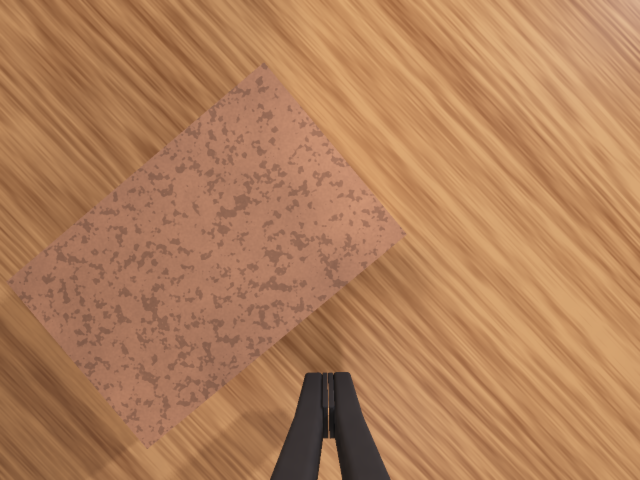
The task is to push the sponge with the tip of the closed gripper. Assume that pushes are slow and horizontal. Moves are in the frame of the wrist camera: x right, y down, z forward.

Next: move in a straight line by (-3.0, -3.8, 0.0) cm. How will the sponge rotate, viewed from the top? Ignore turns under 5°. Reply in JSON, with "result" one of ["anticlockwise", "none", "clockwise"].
{"result": "none"}
